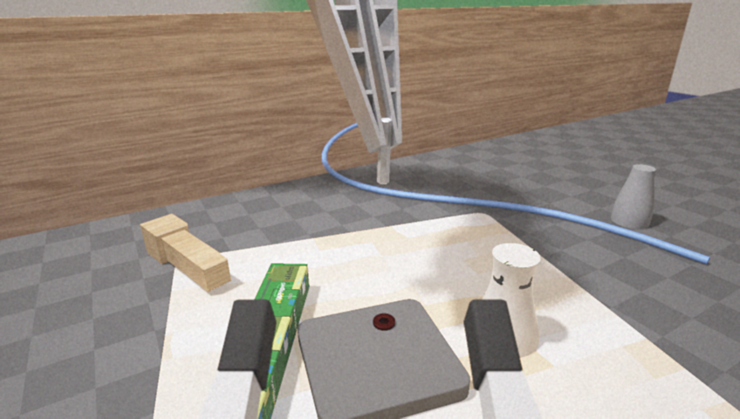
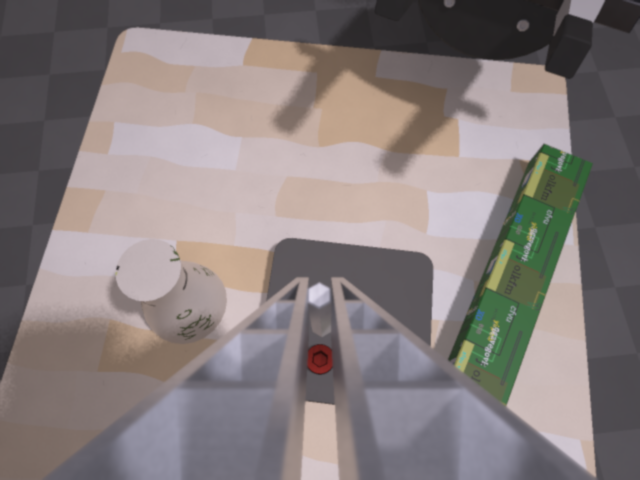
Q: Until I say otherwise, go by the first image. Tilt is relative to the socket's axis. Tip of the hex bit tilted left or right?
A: Left

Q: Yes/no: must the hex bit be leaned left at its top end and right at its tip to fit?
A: yes

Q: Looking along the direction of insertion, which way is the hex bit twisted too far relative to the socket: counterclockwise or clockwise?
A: counterclockwise

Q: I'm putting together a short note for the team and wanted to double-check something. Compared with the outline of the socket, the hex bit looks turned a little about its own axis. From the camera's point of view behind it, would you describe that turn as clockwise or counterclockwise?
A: Counterclockwise

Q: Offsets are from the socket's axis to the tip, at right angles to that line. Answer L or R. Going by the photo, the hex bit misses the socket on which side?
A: L

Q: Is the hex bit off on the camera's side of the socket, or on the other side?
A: the other side

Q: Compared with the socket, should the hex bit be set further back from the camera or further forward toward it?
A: Further forward
